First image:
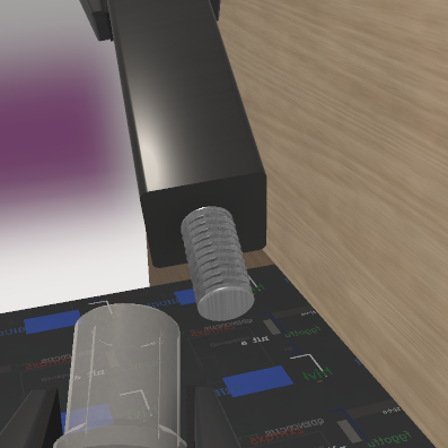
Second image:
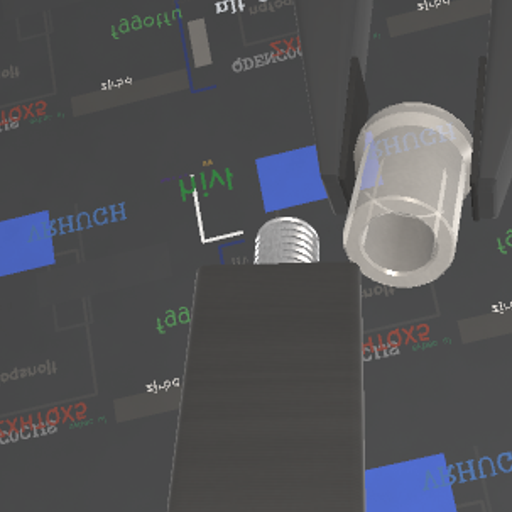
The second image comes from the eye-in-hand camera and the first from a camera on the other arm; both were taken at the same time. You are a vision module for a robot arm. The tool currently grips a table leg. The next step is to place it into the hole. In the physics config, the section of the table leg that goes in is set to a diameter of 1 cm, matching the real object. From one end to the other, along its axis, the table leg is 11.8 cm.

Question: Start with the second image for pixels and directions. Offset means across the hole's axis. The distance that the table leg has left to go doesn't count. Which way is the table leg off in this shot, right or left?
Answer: It's off to the left.
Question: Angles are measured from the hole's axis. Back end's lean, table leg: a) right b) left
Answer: a
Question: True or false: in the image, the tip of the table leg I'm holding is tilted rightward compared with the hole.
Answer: False
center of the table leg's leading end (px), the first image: [226, 305]
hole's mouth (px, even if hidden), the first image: [127, 329]
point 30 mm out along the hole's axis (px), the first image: [133, 191]
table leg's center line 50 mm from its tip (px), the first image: [179, 107]
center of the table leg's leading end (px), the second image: [287, 240]
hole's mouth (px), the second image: [398, 245]
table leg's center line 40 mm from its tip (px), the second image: [278, 440]
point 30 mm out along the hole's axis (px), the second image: [371, 382]
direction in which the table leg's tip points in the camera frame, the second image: [0.00, -0.76, 0.65]
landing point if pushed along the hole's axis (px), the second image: [291, 229]
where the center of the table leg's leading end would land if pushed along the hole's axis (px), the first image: [227, 320]
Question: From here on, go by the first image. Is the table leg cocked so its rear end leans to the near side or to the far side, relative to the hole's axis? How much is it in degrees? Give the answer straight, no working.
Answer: far side, 2 degrees
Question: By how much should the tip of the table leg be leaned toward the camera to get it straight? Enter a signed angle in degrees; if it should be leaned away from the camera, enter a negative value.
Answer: -2°
